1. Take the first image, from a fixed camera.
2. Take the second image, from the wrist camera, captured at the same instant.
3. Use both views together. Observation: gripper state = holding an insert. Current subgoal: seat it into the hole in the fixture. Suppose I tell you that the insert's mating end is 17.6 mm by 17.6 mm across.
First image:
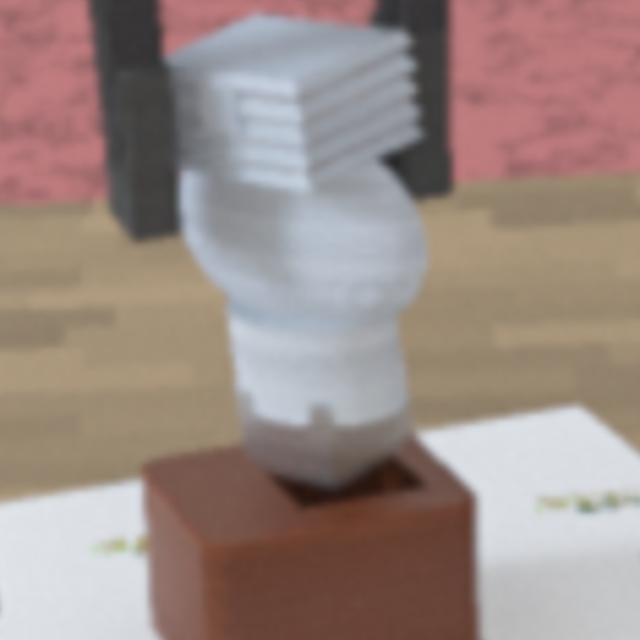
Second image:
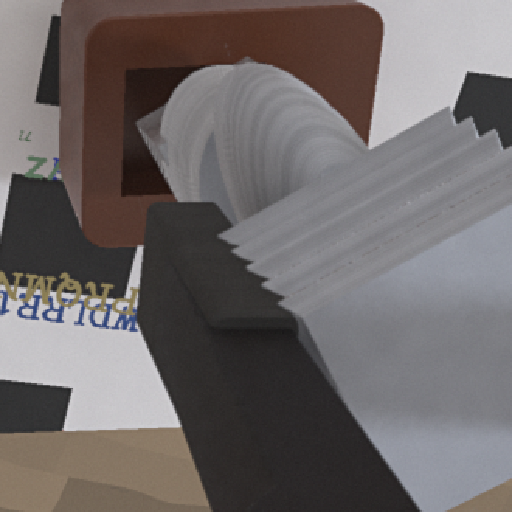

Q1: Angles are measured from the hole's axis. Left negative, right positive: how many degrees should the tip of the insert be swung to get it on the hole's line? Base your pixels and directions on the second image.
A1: 5.6°
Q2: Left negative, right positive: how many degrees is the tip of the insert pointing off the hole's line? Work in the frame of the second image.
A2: -5.6°
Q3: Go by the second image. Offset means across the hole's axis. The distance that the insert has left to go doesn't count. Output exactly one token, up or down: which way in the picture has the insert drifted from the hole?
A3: up
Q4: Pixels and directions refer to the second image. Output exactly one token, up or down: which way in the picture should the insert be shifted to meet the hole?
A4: down
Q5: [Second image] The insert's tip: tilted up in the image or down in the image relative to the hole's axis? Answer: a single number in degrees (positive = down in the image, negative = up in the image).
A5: -0.5
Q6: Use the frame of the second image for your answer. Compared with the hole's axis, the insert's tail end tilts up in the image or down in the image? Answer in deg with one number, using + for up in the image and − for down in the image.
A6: -0.5
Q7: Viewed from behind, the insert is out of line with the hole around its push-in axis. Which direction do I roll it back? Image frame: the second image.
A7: Clockwise
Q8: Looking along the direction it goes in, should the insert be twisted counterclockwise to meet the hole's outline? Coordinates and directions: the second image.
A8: No.
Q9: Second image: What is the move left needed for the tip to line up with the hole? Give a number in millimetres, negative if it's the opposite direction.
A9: 2
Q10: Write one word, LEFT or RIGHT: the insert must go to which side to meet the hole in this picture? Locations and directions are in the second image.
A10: LEFT
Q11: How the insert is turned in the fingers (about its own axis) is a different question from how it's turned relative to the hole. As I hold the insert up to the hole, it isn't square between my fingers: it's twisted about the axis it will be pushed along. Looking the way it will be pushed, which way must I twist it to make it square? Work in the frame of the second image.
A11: Clockwise
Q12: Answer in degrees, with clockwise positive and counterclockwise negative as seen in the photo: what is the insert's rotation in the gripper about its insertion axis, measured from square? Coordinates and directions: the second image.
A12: -31.5°
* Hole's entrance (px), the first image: (341, 474)
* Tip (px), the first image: (331, 459)
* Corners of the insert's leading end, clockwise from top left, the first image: (261, 470), (327, 432), (402, 449), (335, 487)
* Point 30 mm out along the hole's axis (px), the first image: (335, 280)
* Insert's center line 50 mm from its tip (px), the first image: (286, 133)
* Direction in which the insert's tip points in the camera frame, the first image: [0.15, 0.88, 0.45]
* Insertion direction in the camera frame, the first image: [0.06, 0.90, 0.44]
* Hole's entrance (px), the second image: (190, 131)
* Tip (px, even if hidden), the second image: (208, 133)
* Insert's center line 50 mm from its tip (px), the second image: (397, 299)
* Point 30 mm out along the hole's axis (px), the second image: (255, 211)
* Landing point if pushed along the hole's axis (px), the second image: (203, 126)
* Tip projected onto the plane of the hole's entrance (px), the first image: (332, 478)
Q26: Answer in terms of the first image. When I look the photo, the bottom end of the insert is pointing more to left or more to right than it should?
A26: right
